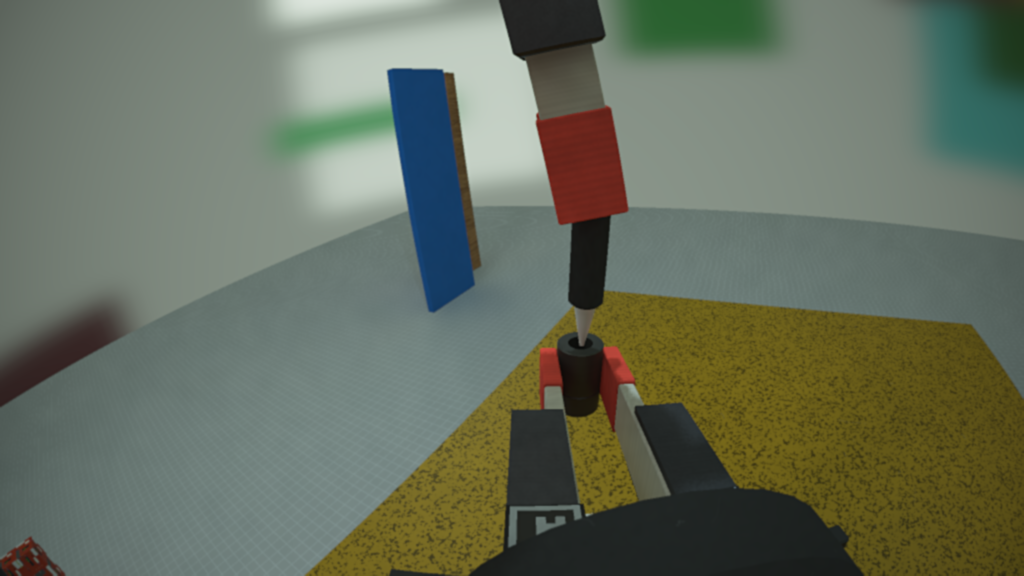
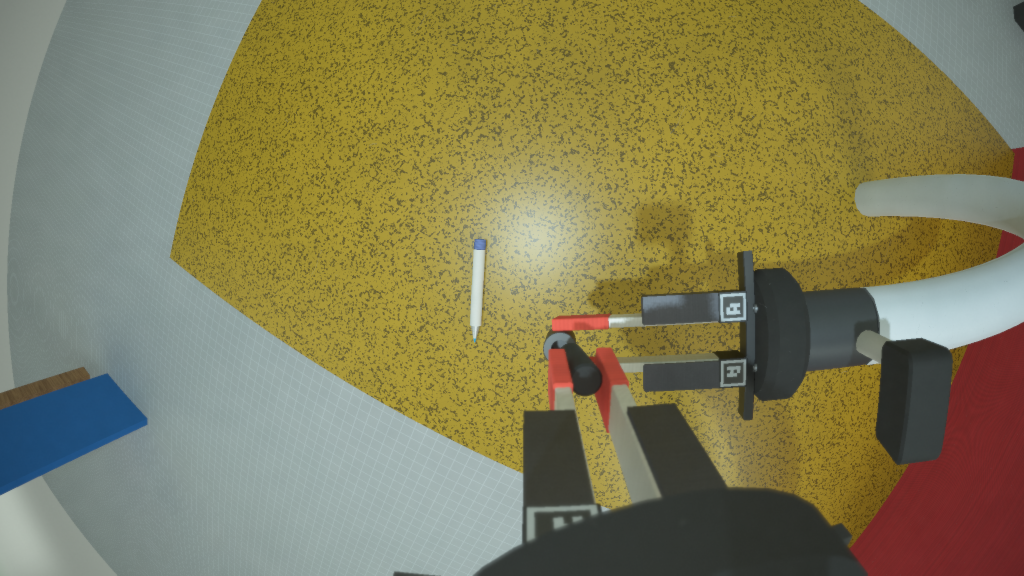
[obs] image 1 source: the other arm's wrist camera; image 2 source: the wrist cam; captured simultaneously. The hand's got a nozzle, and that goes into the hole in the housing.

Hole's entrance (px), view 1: (580, 342)
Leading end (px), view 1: (581, 344)
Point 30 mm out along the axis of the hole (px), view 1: (583, 274)
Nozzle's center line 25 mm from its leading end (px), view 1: (586, 290)
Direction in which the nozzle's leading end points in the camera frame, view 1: [0.01, 0.89, 0.47]
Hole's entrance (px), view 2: (559, 349)
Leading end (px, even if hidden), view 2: (566, 349)
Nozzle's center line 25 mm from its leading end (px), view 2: (571, 356)
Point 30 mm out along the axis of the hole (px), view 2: (558, 359)
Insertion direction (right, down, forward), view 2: [0.12, -0.01, 0.99]
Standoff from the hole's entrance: 1.5 mm
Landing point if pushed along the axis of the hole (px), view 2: (566, 348)
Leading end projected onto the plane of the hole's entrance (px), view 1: (581, 347)
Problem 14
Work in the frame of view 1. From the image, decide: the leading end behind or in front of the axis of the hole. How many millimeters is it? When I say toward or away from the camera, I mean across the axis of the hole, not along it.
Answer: In front, 3.9 mm
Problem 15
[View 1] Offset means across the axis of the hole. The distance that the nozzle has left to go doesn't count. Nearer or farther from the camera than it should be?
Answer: nearer
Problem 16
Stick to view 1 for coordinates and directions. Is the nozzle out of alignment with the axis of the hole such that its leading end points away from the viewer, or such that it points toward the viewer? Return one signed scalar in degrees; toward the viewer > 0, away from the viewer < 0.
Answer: -5
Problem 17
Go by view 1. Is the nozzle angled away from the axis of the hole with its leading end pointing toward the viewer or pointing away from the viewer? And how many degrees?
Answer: Away, 5°
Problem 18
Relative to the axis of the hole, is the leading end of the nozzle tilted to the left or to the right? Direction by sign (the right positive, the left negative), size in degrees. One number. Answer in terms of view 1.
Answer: -2
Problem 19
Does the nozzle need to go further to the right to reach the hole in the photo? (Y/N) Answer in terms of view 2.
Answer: N
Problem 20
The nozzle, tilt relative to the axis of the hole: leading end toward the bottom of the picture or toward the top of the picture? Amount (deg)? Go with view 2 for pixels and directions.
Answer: Down, 1°
